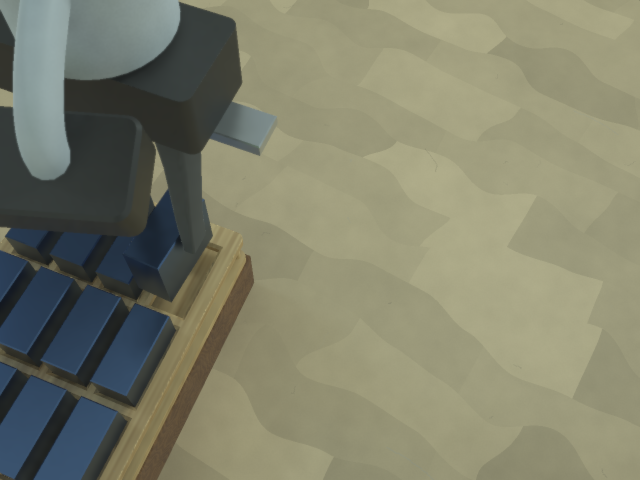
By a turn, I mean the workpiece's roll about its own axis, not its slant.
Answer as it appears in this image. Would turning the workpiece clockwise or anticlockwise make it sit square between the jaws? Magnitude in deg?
3° anticlockwise
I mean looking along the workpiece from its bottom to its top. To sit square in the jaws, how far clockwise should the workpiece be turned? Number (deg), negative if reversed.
3
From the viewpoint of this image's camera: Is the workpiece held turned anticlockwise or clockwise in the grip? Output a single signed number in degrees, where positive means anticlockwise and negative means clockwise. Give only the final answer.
-3
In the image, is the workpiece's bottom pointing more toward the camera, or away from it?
Away
